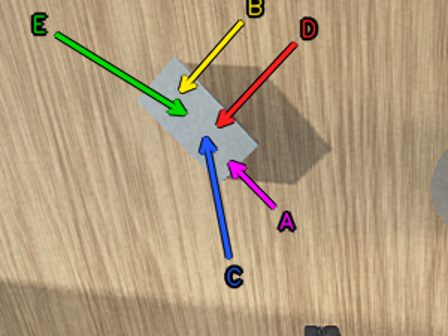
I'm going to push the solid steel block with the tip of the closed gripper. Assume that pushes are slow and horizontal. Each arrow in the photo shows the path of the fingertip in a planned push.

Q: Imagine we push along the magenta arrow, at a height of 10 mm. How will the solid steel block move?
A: It slides along with almost no turn.
